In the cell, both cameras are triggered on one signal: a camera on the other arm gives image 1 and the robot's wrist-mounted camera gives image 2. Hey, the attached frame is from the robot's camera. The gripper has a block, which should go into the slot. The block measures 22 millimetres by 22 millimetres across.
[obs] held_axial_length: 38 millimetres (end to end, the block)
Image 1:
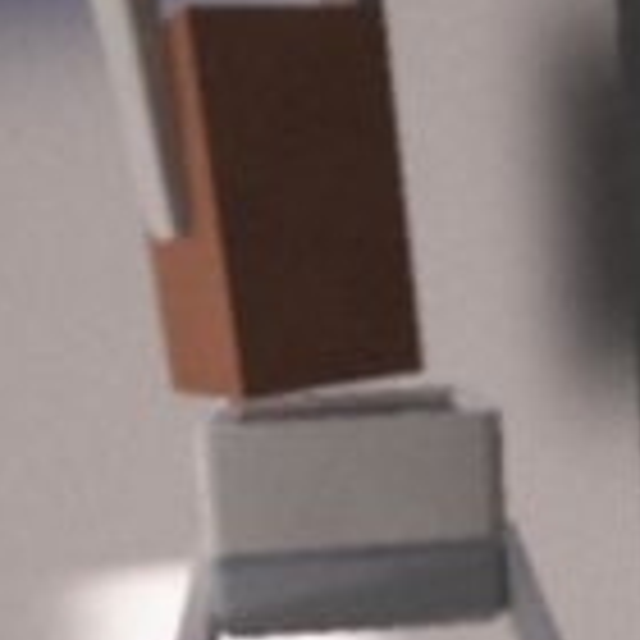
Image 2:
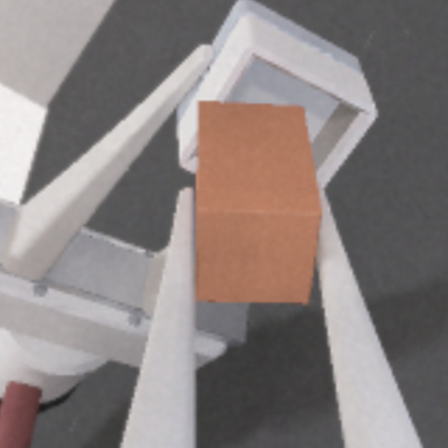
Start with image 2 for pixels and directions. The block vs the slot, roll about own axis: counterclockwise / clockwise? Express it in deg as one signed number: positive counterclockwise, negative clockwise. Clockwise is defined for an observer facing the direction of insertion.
26.2
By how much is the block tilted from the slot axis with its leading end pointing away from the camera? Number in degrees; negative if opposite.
1.9
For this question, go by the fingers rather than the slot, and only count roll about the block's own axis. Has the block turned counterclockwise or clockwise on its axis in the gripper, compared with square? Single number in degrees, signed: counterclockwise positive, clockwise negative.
-6.8
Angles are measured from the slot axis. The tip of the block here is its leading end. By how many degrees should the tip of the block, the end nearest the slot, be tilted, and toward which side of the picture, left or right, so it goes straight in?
2.3° to the left
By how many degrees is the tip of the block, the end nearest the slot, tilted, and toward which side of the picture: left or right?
2.3° to the right
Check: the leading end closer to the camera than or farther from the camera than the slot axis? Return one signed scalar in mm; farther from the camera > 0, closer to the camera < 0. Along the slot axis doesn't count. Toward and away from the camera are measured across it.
-0.8
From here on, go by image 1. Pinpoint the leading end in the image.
[295, 383]
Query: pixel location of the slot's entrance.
[347, 403]
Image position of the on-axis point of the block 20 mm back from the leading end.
[270, 201]
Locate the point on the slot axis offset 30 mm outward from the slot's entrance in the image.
[327, 134]
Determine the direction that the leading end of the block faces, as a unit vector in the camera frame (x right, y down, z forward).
[0.10, 0.96, 0.28]
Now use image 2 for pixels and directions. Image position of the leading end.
[248, 147]
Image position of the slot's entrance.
[278, 137]
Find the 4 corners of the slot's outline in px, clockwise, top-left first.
[255, 61], [361, 115], [297, 203], [195, 159]
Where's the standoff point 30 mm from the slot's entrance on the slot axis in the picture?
[294, 223]
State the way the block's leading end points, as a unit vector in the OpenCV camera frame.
[-0.10, -0.68, 0.73]
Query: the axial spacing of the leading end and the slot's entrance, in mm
3.0
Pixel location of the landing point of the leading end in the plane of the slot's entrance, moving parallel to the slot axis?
[247, 140]
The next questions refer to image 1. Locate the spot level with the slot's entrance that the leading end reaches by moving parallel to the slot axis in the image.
[297, 409]
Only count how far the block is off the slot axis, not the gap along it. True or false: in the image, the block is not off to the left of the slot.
False
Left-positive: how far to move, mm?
-5.8 mm
